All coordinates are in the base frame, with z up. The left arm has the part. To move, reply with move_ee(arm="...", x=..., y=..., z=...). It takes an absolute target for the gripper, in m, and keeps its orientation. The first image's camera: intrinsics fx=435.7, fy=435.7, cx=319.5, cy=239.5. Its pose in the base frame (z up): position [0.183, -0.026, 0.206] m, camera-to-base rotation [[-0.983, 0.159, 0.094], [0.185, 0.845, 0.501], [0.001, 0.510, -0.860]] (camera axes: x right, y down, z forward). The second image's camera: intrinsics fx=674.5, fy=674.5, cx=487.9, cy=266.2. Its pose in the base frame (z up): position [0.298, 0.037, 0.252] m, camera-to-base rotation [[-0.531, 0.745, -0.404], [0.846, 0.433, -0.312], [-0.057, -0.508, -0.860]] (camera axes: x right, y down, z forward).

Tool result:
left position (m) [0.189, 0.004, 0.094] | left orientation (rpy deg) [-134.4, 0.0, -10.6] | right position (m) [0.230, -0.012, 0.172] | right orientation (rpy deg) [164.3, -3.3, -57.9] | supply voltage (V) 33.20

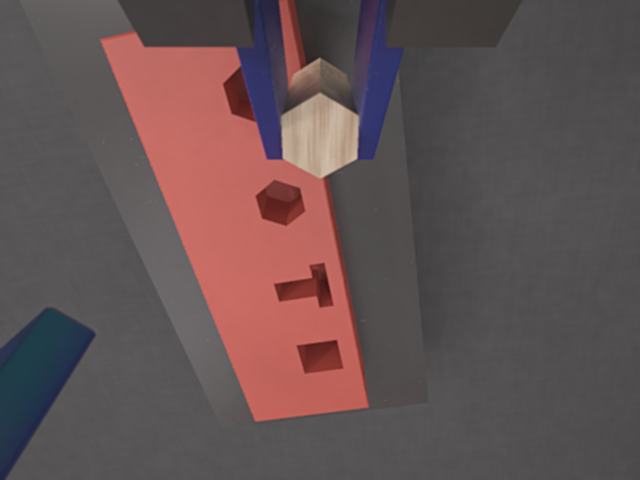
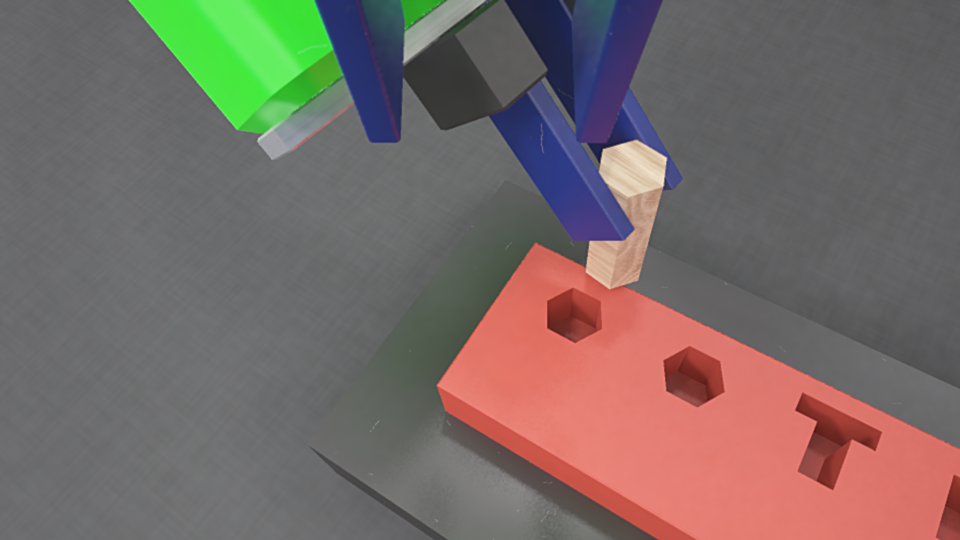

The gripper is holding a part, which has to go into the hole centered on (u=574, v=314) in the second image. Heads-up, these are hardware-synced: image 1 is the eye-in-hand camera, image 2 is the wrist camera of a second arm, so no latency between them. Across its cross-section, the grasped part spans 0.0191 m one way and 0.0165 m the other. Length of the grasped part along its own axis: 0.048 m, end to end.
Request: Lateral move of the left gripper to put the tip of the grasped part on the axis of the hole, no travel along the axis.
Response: move_ee(arm="left", x=0.211, y=0.001, z=0.094)
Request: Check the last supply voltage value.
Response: 33.20 V
